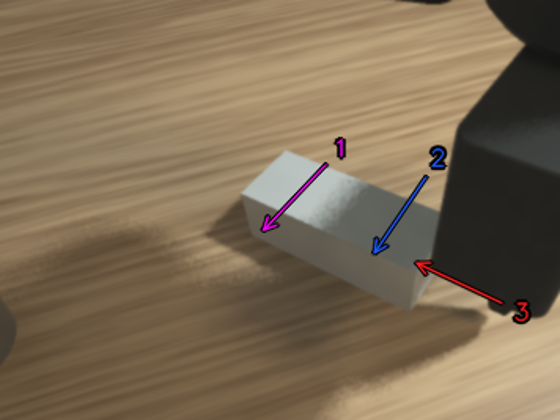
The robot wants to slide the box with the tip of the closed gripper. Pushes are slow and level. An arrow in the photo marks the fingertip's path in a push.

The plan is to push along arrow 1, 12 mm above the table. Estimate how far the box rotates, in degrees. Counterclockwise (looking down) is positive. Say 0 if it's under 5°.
42
